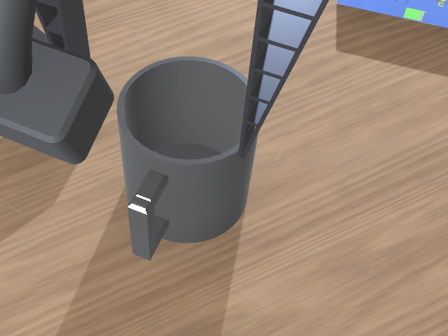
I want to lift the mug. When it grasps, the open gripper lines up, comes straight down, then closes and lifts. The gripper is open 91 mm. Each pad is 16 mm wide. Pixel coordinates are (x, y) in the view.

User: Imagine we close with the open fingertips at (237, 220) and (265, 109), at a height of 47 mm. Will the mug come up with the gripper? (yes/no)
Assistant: no
